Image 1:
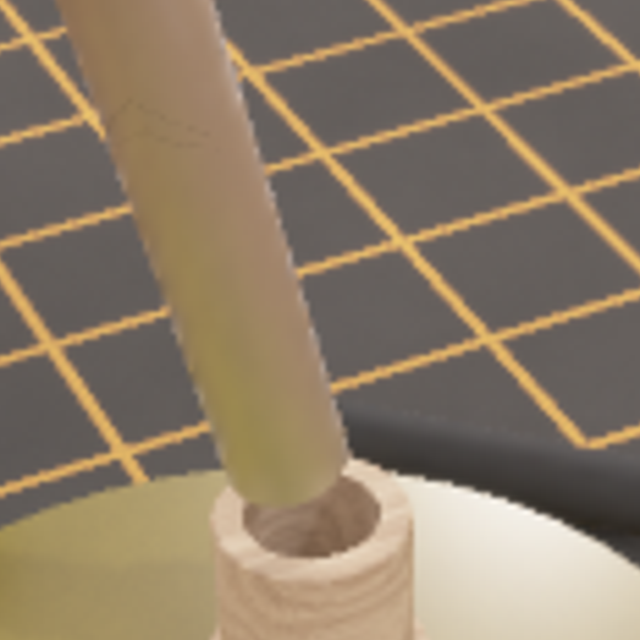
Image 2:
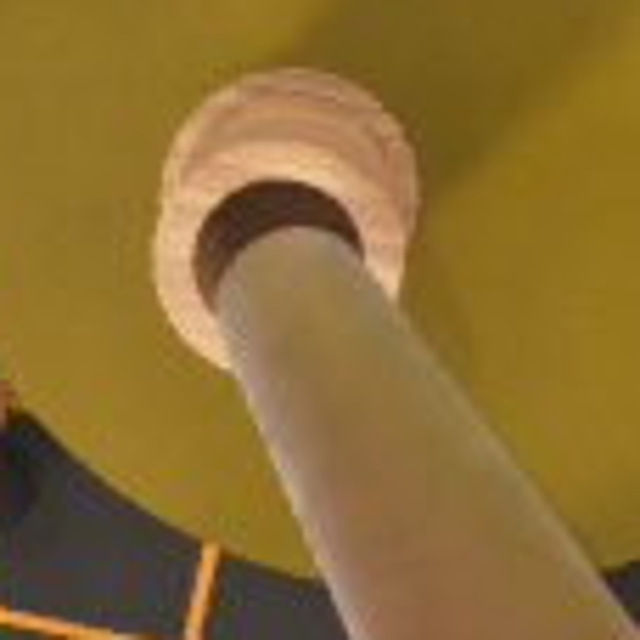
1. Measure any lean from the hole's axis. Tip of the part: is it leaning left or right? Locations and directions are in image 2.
Left.

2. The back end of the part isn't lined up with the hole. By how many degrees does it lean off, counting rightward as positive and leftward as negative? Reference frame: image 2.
+13°

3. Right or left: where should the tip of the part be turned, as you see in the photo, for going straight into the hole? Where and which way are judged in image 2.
right

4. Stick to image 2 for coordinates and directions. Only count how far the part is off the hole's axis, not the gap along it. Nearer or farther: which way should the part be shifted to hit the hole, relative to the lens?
Nearer

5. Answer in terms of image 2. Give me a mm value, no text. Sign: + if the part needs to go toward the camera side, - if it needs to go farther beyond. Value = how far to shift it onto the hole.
1.2

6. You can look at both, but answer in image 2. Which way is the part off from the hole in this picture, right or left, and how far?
Right, 2.2 mm

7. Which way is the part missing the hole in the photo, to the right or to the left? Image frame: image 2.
It's missing it to the right.
